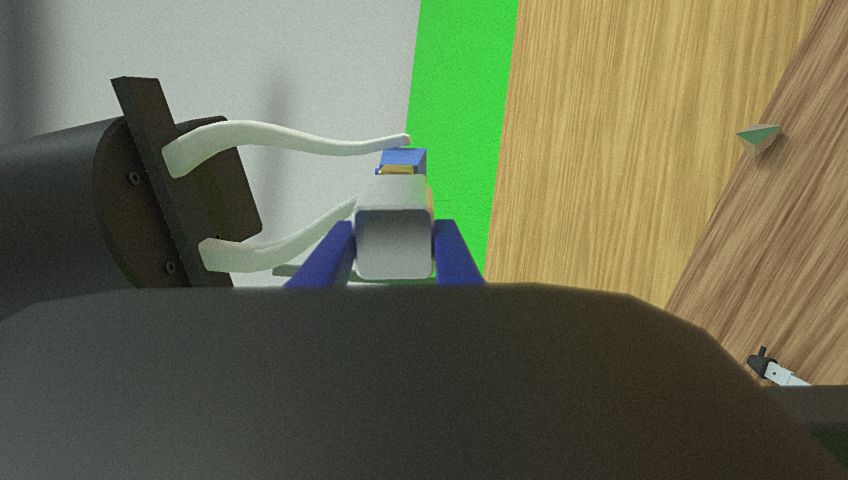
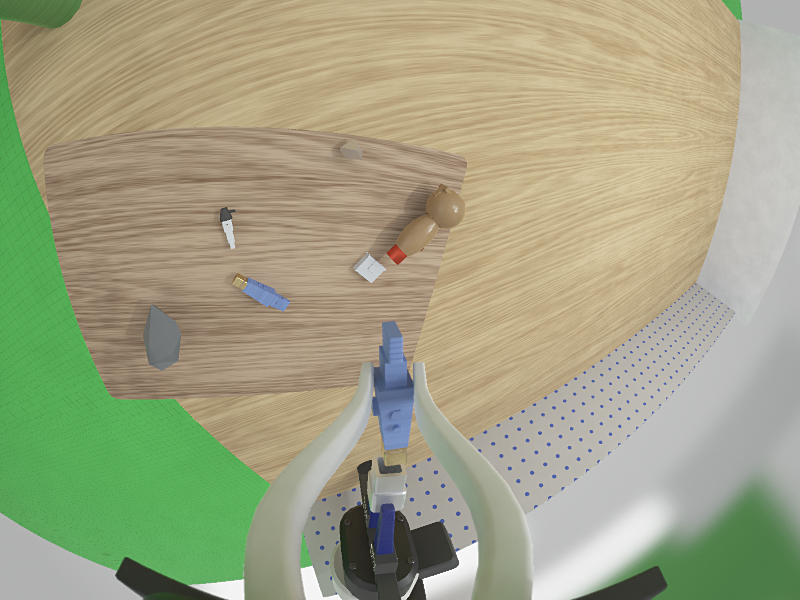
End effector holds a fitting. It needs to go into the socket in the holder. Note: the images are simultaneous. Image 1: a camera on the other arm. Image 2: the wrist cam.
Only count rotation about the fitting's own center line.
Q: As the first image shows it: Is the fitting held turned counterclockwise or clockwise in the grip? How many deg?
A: Clockwise, 12.4°
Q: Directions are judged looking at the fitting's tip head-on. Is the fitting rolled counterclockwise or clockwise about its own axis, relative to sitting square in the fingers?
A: Clockwise
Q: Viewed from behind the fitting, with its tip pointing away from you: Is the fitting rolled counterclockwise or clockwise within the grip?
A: Counterclockwise
